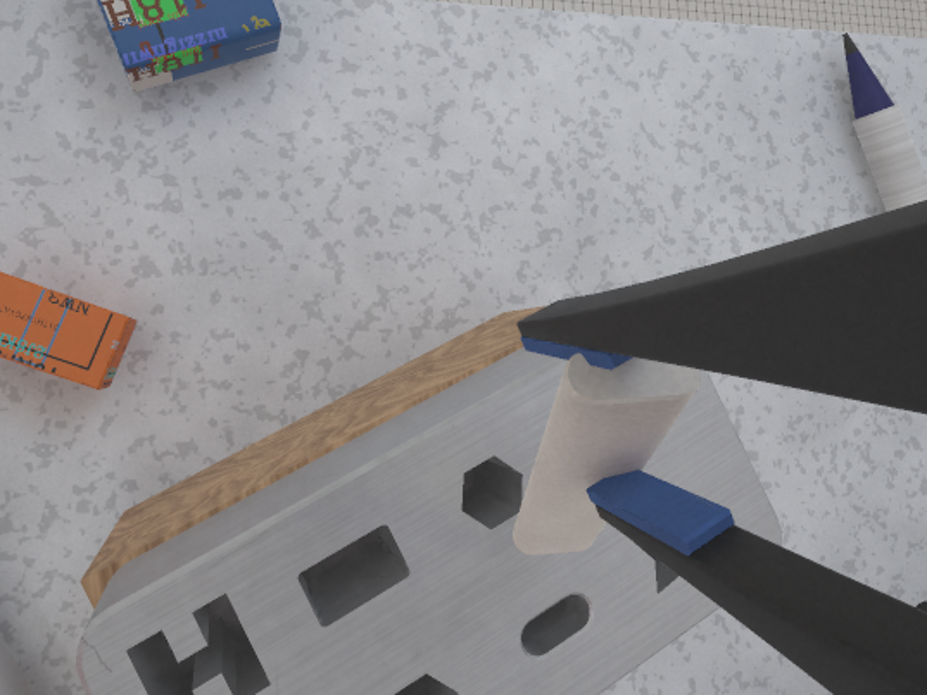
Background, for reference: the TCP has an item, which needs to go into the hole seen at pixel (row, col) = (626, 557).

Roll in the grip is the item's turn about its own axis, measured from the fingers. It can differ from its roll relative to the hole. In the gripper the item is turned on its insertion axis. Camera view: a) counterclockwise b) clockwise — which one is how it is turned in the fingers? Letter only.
b
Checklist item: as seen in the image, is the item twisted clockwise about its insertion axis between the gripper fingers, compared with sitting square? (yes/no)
Yes
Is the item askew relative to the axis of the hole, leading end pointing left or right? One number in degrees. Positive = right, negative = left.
14
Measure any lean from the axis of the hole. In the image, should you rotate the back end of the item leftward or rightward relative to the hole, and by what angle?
Rightward, 14°
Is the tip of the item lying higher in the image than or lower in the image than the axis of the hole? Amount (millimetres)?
21.6 mm higher
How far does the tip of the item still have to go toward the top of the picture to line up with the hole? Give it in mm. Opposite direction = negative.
-21.6
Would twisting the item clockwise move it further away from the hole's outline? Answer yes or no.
Yes
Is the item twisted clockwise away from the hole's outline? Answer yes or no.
Yes
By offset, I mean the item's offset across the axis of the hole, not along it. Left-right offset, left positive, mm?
5.4 mm
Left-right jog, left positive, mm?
-5.4 mm
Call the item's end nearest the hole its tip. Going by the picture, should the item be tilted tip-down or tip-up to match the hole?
tip-up
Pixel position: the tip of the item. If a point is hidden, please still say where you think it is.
(553, 535)
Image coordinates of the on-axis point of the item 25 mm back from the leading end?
(571, 497)
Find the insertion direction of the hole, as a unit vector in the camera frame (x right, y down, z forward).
[-0.25, 0.11, 0.96]
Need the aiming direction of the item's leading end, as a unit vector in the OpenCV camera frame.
[0.02, 0.55, 0.83]
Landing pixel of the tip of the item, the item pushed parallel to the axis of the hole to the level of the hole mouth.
(532, 523)
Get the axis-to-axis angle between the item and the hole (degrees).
31
